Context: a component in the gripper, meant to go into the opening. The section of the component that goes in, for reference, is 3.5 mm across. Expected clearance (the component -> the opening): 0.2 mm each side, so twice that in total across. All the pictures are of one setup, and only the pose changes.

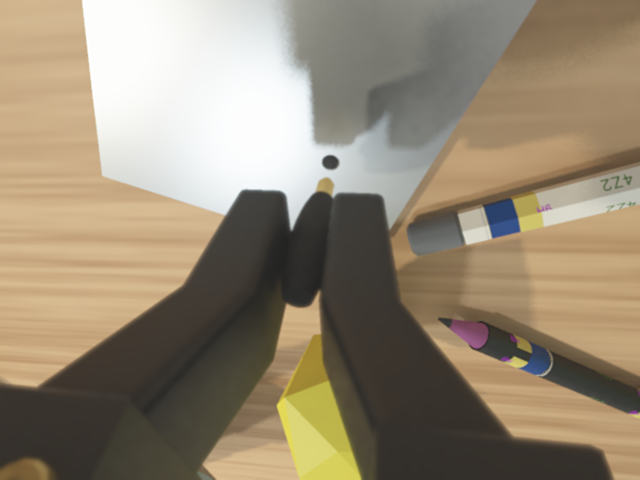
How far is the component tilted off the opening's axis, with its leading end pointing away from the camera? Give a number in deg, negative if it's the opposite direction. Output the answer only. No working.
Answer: 0
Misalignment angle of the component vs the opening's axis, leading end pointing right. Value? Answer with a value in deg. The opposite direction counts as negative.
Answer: 2
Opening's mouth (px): (330, 162)
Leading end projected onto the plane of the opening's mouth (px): (330, 158)

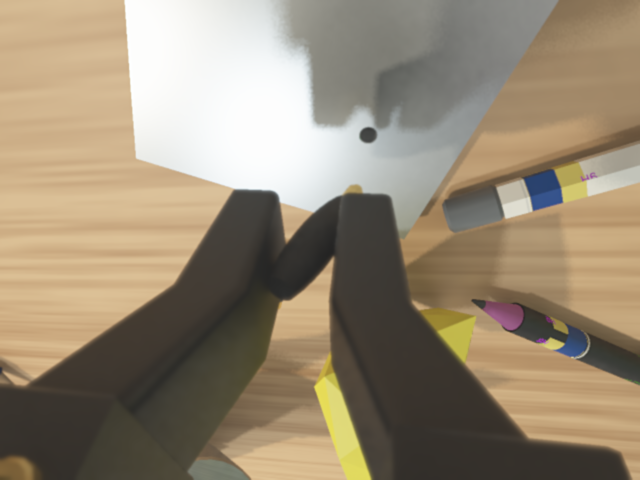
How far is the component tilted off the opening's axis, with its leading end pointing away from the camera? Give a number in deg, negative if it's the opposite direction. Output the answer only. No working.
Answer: 3
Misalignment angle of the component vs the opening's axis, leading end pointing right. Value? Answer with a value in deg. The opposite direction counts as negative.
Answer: 20
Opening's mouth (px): (368, 135)
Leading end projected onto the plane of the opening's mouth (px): (360, 153)

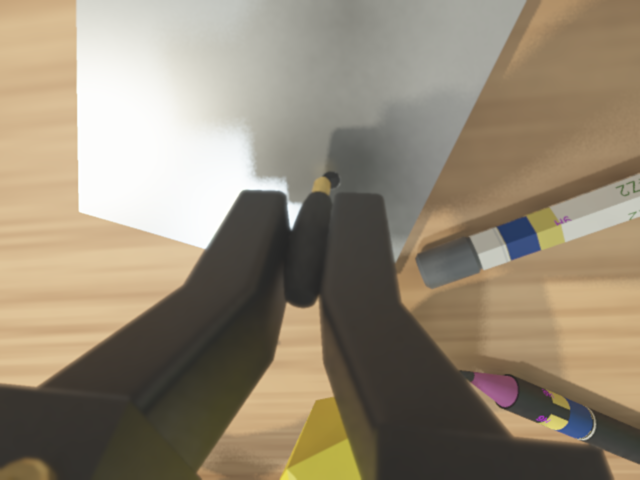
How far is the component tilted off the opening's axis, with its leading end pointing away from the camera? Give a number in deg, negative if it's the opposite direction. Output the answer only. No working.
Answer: -14
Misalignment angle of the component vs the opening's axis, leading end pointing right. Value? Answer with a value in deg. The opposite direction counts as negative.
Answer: 2
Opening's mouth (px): (330, 180)
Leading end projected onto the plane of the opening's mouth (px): (323, 178)

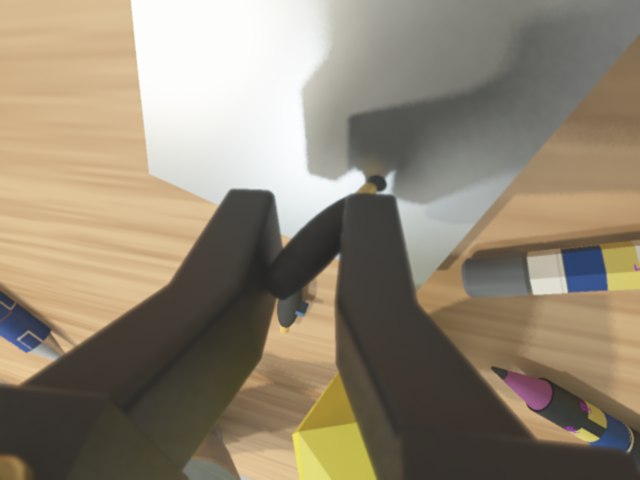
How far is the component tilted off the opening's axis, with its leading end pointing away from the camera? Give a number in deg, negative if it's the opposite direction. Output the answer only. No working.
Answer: -4
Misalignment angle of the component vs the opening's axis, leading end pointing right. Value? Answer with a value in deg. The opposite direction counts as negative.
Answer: 15
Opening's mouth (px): (376, 183)
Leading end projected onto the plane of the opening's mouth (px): (372, 186)
